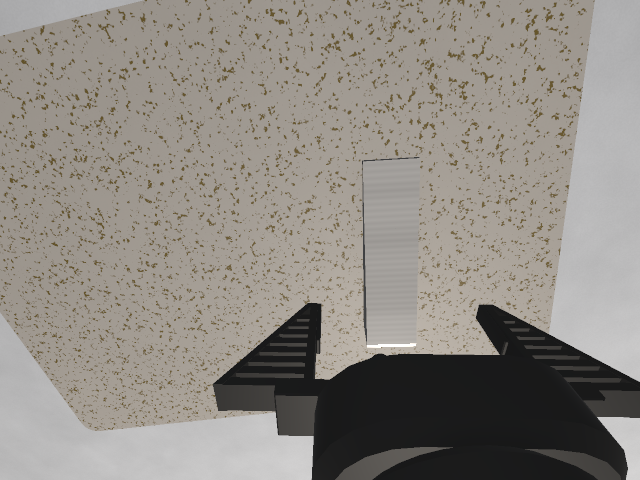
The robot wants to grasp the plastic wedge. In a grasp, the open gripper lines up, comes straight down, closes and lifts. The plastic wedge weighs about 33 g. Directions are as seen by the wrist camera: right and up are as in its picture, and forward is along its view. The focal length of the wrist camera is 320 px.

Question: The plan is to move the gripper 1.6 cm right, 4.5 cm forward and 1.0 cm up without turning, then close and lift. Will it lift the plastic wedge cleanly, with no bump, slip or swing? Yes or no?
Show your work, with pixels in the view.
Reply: Open fingertips: (348, 276) and (466, 277)
Their height above the table: 0.6 cm
Way in: clear.
The fingers overlap it by 0.9 cm from their tips.
Width at the pads: 2.8 cm
Once gripped, the pads press on it head-on.
Weight: about 33 g
Center of mass: (389, 277), 0.1 cm horizontally from the middle of where it's gripped
The pads can hold that.
Answer: Yes

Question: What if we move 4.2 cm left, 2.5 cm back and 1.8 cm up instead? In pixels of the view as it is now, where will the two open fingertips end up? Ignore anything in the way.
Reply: (206, 275) and (394, 276)

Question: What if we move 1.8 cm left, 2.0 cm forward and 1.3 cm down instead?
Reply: (285, 327) and (421, 328)
